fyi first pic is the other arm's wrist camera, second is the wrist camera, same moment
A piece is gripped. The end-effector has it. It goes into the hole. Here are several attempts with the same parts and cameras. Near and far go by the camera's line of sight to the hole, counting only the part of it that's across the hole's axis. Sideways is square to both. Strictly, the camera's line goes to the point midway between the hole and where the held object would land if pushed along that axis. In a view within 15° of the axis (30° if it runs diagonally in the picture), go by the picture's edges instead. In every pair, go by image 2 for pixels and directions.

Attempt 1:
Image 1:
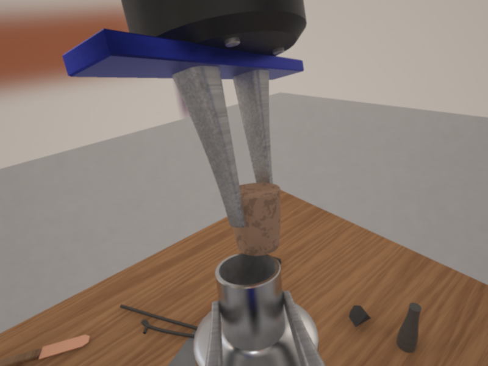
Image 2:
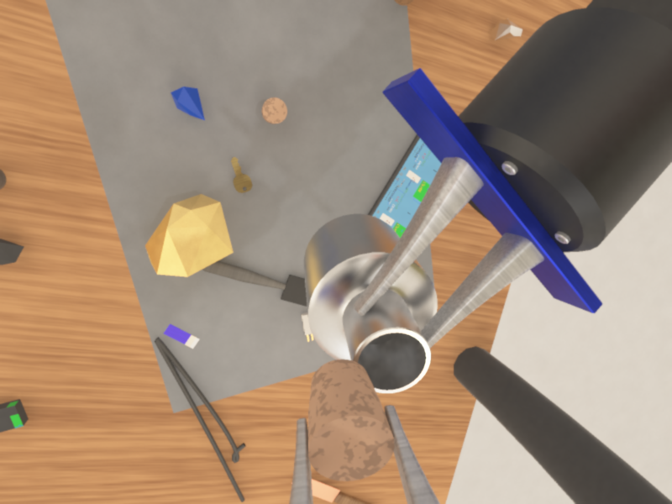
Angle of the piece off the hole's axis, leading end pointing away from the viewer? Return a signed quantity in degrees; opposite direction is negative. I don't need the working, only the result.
0
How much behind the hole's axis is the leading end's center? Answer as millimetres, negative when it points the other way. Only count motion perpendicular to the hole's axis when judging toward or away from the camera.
2.5
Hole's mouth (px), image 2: [392, 362]

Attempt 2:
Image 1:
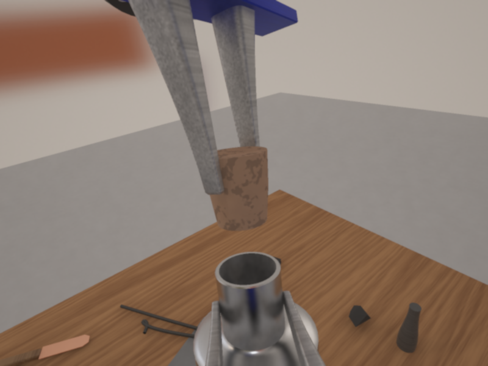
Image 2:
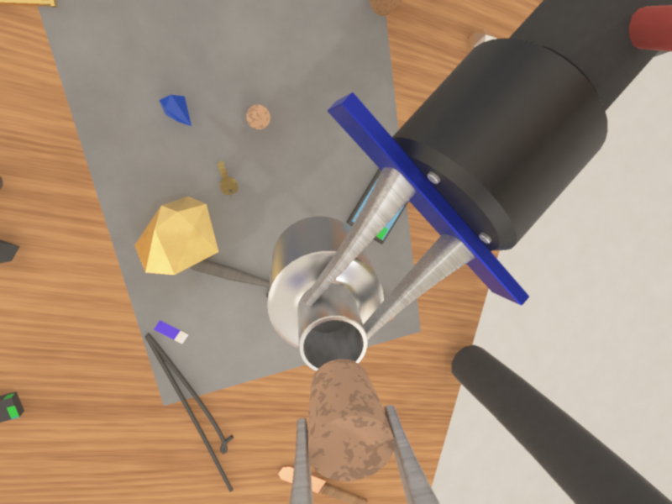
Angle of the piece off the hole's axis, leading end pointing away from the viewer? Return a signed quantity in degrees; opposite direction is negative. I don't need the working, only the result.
0
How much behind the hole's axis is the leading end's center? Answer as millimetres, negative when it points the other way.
0.0
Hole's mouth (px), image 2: [333, 346]

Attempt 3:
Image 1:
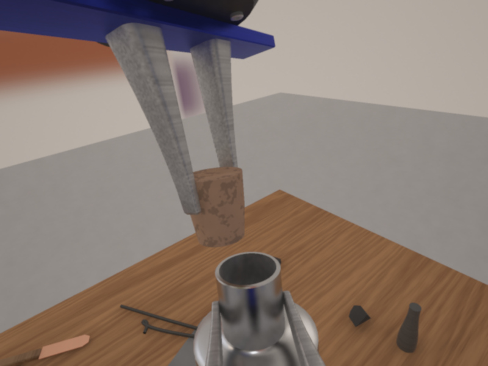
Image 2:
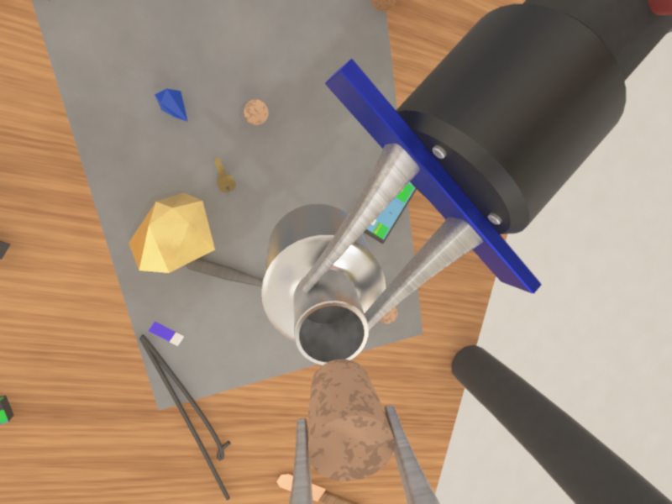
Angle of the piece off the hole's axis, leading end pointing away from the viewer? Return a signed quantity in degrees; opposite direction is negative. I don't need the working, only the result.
-1
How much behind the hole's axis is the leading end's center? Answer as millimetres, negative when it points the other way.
11.1
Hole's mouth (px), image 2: [332, 335]

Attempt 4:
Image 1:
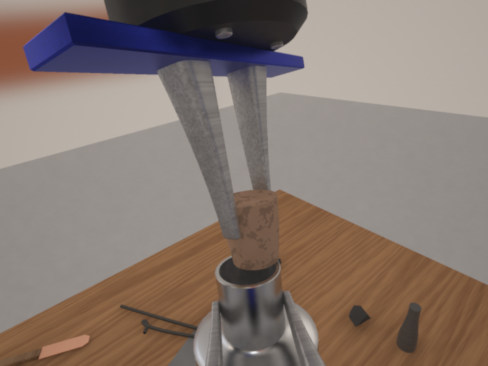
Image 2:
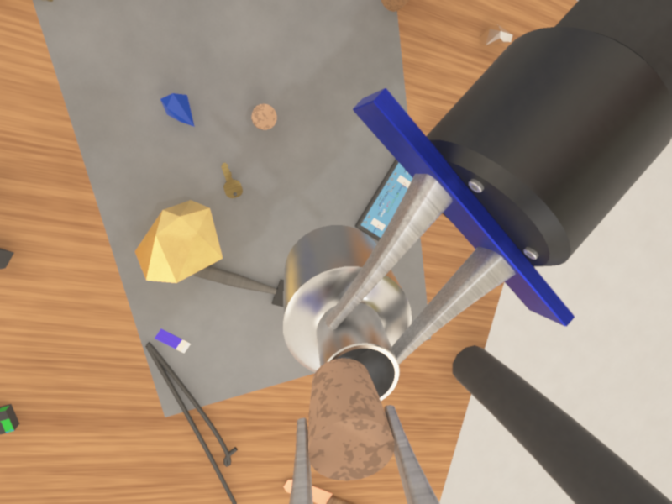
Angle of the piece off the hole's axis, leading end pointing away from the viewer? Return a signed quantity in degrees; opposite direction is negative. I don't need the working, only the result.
-2
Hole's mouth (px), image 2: [361, 377]

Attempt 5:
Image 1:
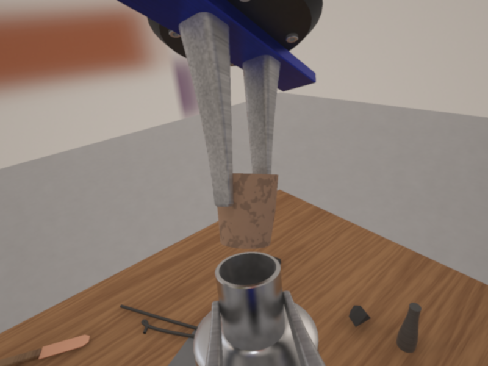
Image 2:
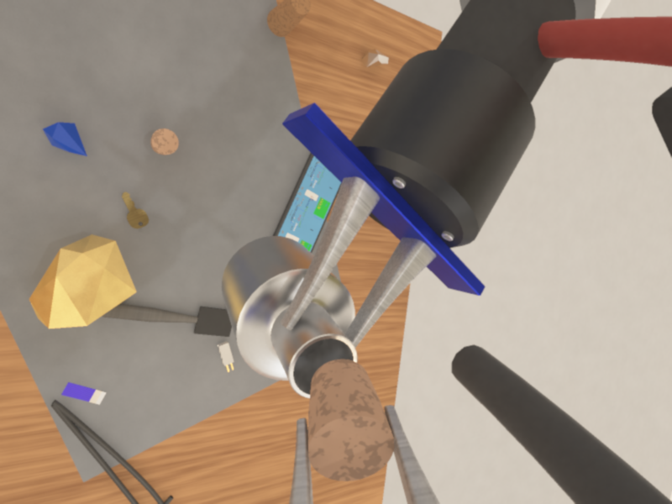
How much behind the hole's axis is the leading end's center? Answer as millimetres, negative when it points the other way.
-0.8
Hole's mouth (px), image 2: [324, 367]

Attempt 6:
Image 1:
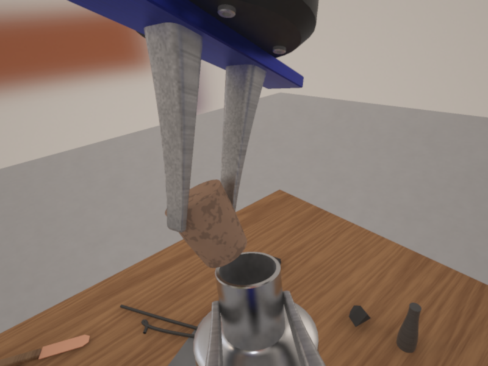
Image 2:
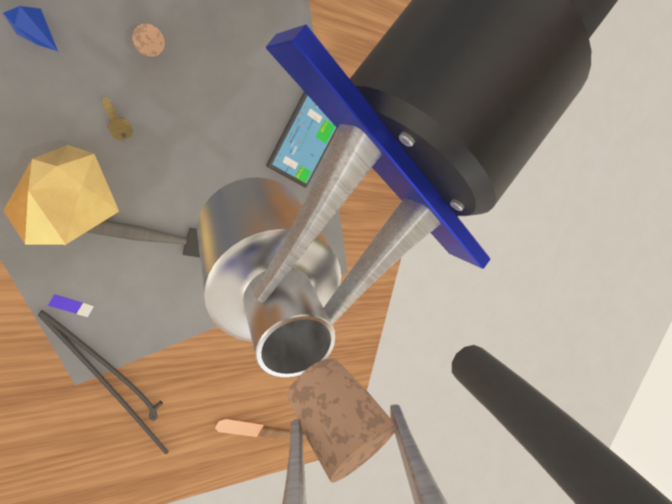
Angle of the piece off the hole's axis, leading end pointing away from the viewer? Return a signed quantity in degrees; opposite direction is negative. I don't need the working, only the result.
-17
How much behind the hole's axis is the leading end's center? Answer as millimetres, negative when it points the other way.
8.2
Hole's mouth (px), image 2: [297, 347]
